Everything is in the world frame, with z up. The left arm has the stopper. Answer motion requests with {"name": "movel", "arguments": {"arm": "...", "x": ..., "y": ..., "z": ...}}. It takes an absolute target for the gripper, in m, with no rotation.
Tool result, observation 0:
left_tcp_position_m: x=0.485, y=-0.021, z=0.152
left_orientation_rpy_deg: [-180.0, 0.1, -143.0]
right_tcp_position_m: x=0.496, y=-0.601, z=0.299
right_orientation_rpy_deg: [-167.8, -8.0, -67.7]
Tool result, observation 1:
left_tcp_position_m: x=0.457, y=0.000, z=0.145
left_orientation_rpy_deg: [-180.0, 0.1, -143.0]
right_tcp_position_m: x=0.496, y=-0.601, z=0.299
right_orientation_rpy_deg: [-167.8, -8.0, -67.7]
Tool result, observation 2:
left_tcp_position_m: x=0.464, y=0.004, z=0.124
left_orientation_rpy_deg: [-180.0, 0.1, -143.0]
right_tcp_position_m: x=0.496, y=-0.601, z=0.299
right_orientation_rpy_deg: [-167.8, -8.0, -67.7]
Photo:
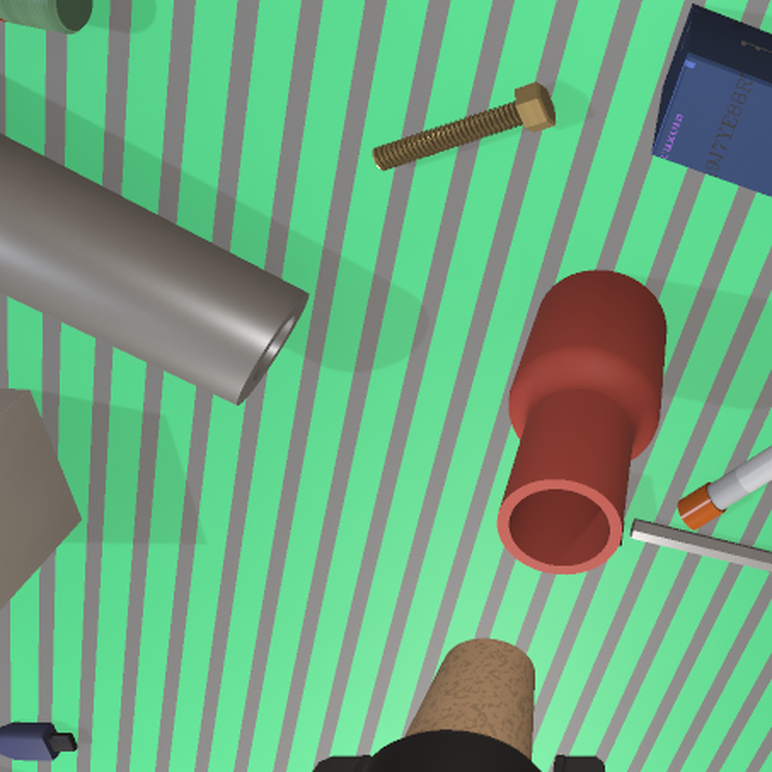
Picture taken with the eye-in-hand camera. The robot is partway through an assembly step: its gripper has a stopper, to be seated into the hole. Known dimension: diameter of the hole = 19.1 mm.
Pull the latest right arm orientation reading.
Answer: [-167.8, -8.0, -67.7]
